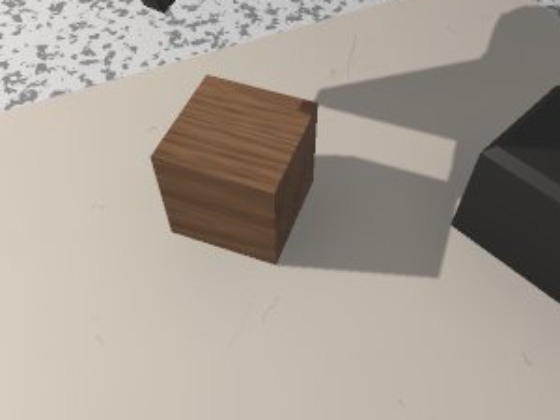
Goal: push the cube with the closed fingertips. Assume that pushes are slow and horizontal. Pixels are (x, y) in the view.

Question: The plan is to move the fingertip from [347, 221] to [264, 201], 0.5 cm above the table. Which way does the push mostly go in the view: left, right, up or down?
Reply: left

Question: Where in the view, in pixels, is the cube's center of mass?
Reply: [241, 170]

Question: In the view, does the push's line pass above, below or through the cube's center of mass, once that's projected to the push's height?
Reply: Through it

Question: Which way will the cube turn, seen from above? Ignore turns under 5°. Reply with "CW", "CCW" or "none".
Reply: none
